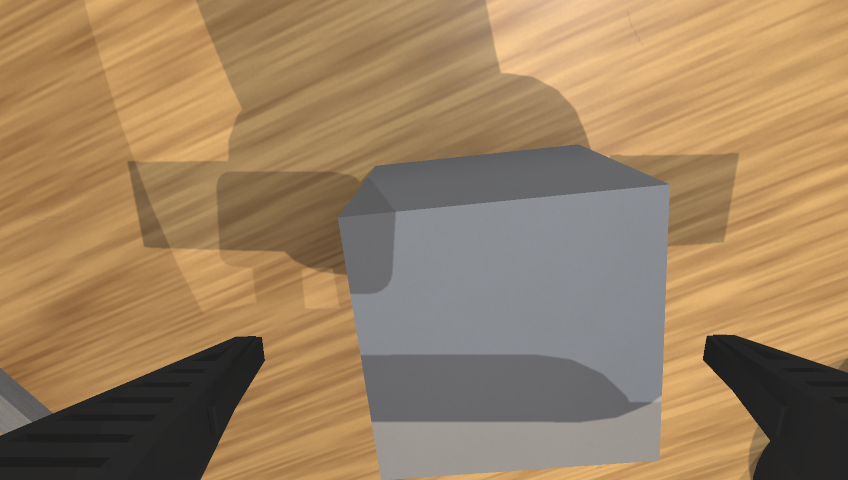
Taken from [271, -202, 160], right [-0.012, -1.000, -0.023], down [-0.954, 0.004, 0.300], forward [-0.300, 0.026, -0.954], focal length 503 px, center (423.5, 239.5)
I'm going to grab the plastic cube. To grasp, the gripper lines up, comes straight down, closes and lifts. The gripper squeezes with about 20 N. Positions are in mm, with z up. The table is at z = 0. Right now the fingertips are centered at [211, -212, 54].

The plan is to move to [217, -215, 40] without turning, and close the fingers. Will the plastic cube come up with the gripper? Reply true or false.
true
